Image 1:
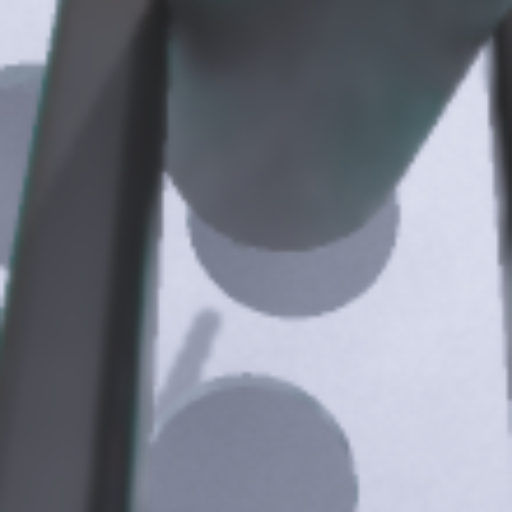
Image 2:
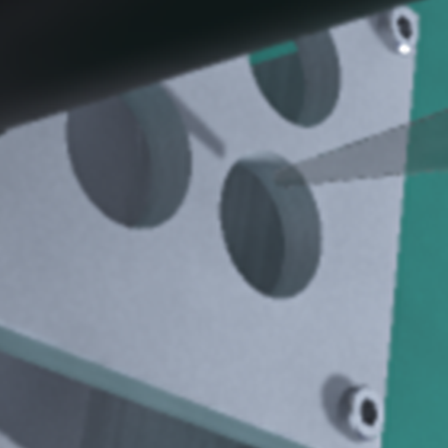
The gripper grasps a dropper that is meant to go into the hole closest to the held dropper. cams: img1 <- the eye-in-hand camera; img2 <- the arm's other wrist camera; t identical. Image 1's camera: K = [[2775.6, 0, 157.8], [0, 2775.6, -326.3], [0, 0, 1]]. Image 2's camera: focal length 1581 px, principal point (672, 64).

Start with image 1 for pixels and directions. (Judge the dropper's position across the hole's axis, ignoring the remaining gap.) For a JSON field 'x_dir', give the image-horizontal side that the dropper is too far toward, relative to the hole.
left
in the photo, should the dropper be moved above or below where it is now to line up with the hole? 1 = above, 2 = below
1
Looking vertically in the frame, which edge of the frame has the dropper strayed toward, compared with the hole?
The bottom edge
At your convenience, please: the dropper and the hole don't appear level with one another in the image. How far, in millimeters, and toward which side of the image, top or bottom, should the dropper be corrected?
Toward the top, 2.8 mm
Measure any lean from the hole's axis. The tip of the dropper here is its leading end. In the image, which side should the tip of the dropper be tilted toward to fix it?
Right
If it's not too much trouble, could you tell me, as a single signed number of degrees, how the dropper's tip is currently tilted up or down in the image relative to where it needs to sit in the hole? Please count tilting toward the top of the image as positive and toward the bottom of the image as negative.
+4°
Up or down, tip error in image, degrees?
Up 4°
